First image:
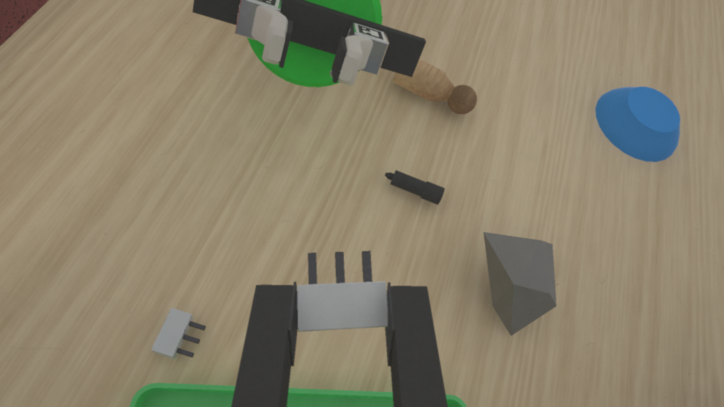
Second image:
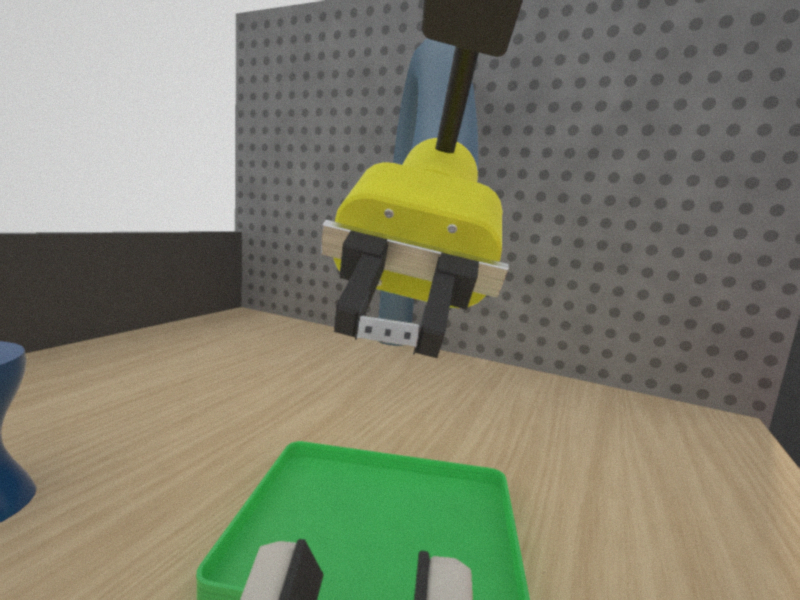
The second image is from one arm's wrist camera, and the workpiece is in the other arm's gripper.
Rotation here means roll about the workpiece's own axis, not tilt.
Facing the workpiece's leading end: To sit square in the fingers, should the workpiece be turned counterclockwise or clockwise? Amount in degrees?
clockwise, 5°
